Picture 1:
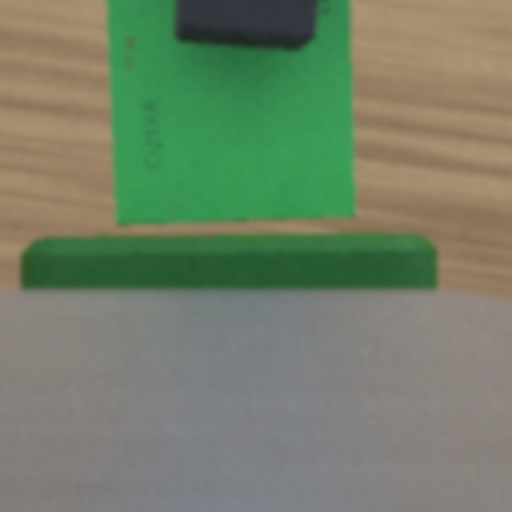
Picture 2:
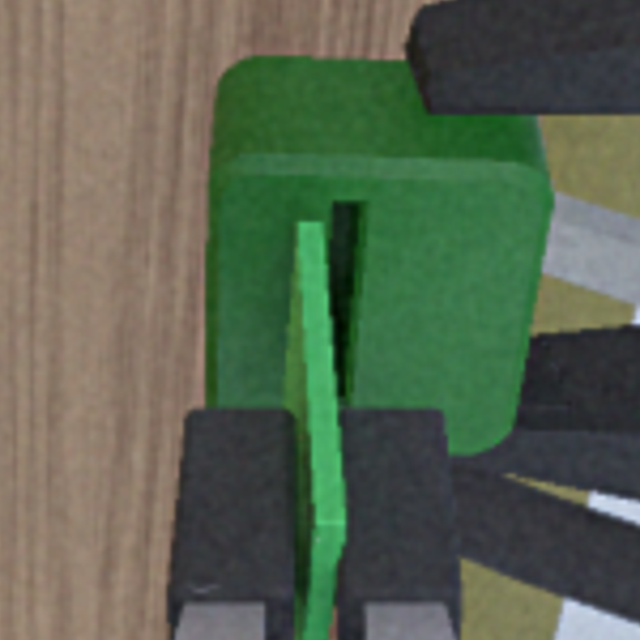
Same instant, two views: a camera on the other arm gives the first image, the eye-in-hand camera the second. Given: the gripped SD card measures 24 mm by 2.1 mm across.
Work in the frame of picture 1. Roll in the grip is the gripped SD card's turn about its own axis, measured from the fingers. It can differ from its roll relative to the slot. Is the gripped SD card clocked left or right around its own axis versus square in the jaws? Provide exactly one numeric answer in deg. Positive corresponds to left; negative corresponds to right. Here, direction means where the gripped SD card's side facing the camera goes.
+4
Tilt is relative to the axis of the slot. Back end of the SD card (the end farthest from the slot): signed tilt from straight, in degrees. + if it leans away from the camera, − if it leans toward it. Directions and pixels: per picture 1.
-3°
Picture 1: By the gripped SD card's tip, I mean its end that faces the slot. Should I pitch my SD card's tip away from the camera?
No.
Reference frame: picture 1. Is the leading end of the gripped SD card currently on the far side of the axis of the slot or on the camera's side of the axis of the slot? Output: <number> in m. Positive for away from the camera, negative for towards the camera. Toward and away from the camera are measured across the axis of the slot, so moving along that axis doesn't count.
+0.0035
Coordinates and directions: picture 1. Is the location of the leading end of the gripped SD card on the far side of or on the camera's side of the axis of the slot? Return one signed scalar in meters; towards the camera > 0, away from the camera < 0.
-0.0035
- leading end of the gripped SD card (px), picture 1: [235, 221]
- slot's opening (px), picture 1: [238, 234]
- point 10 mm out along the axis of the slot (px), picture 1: [237, 132]
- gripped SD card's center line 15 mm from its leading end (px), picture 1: [230, 69]
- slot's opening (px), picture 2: [338, 310]
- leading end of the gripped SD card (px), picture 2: [300, 319]
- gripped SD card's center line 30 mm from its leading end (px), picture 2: [317, 599]
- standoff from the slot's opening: 0.0013 m
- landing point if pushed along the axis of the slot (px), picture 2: [300, 309]
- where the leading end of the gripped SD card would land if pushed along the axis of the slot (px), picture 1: [235, 234]
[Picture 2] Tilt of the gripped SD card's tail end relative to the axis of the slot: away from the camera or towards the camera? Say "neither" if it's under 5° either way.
neither
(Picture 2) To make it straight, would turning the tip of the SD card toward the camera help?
No
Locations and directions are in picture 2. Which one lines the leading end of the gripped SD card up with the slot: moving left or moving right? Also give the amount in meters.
right, 0.0035 m
